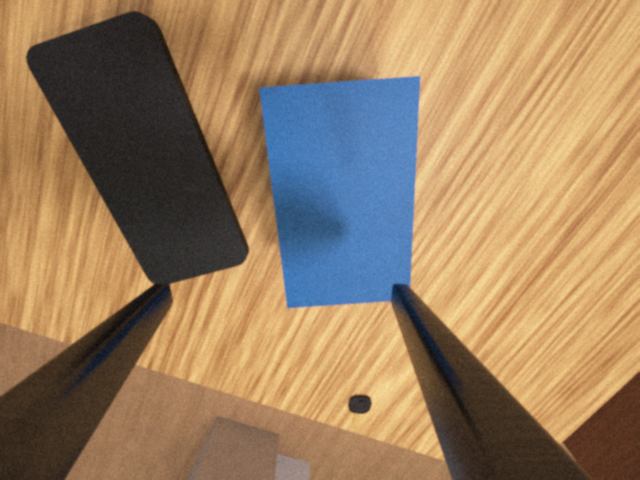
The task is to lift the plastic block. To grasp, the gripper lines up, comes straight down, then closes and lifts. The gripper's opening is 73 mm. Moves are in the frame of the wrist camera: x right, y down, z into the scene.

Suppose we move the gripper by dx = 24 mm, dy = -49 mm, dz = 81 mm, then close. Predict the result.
It's held firmly, and lifts cleanly.

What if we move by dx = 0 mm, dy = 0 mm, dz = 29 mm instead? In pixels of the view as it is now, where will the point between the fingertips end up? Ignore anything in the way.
[290, 282]

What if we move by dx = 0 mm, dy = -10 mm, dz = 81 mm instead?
[298, 253]
